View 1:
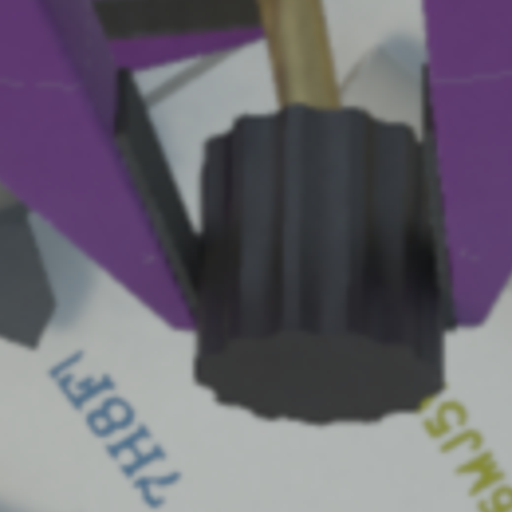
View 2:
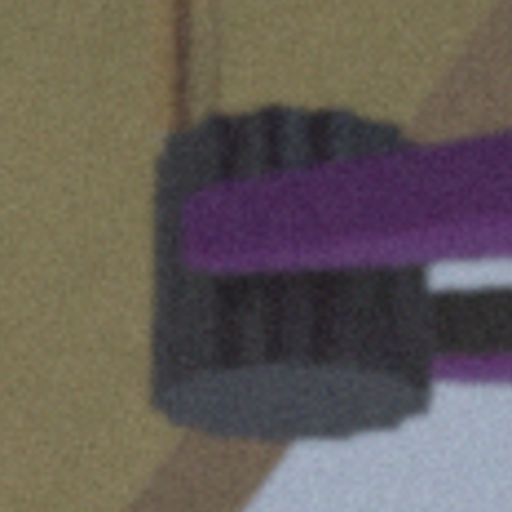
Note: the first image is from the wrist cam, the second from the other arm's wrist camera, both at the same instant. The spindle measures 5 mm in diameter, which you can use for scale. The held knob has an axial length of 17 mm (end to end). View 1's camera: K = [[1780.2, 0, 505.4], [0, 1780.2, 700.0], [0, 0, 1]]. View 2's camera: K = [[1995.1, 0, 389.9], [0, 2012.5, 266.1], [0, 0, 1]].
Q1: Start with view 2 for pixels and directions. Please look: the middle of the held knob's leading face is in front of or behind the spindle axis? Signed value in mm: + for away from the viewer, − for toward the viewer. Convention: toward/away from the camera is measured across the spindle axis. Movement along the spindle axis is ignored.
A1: -0.8

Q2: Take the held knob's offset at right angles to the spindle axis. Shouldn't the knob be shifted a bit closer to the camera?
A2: No

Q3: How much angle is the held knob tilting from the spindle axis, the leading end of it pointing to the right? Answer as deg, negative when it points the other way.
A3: 0.1

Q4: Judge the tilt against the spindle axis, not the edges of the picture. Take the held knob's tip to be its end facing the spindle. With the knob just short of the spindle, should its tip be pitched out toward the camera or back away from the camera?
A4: Out toward the camera

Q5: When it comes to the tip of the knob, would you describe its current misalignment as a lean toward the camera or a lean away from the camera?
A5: Away
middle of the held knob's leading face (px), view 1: (323,168)
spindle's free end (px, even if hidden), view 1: (325,192)
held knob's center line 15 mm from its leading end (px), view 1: (320,360)
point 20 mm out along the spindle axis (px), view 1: (369,436)
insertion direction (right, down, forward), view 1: [-0.18, -0.97, 0.18]
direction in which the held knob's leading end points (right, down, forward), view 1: [-0.01, -0.98, 0.21]
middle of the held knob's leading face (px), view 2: (290,160)
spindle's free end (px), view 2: (185,138)
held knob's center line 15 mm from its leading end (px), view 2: (292,381)
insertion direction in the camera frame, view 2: [-0.01, -0.98, 0.17]
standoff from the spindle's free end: 1.7 mm
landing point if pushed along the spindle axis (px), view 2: (290,135)
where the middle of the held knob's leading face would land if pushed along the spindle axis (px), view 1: (319,147)
